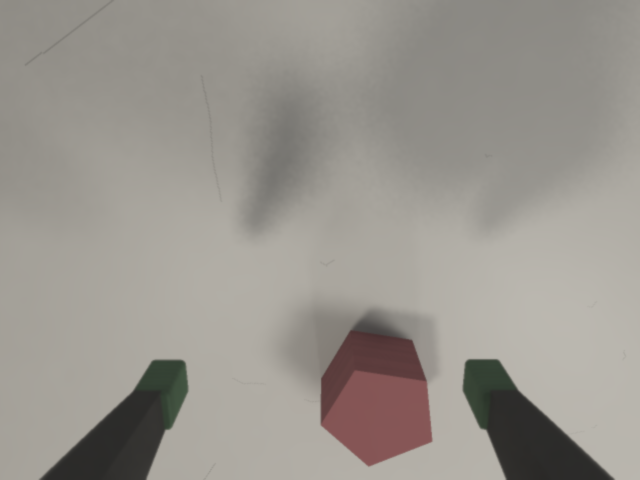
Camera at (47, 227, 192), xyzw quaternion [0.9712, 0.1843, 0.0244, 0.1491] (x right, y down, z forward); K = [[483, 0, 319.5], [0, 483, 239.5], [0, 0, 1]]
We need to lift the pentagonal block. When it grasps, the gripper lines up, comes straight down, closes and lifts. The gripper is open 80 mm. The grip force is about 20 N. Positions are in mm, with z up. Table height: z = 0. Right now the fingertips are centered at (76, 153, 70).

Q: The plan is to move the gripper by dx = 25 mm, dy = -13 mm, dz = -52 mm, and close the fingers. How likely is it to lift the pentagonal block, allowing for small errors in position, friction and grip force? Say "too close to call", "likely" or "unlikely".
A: too close to call

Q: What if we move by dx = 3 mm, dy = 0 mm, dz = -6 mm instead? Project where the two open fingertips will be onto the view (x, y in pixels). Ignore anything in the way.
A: (202, 367) and (465, 366)
